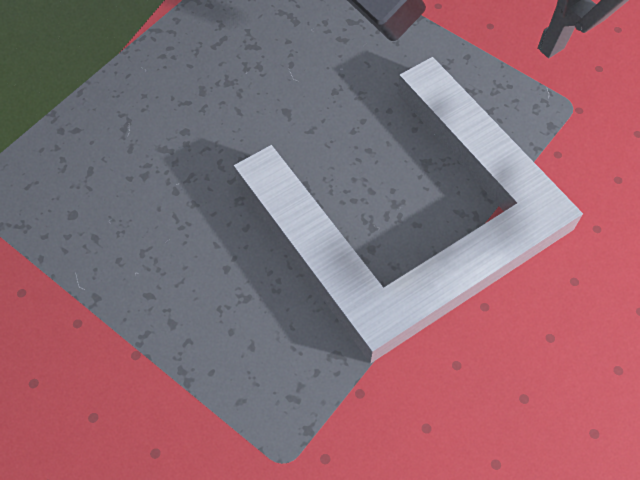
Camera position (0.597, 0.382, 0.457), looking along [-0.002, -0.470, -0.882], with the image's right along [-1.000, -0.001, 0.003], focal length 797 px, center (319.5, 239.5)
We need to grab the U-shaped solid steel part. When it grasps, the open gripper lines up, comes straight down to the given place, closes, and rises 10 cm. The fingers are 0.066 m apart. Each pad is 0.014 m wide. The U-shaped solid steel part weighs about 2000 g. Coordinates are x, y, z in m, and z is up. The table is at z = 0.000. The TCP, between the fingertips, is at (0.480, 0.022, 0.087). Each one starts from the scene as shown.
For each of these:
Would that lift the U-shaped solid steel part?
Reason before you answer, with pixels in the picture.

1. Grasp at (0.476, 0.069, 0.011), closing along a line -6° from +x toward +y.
Open fingertips: (448, 139) and (545, 147)
Their height above the table: 0.011 m
Way in: a finger hits the U-shaped solid steel part at (450, 123).
Answer: No

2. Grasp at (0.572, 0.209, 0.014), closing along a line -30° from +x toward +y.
Open fingertips: (313, 309) and (411, 361)
Their height above the table: 0.014 m
Way in: clear.
The fingers overlap it by 0.007 m from their tips.
They meet a corner or a slope.
That's too steep for friction to hold.
Answer: No
